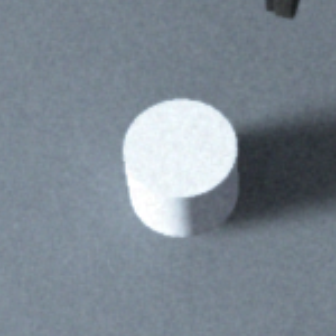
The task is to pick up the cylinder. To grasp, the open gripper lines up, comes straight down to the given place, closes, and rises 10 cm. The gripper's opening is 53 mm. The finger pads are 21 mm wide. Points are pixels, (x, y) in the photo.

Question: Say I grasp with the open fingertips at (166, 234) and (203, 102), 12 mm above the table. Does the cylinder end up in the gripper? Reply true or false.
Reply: true
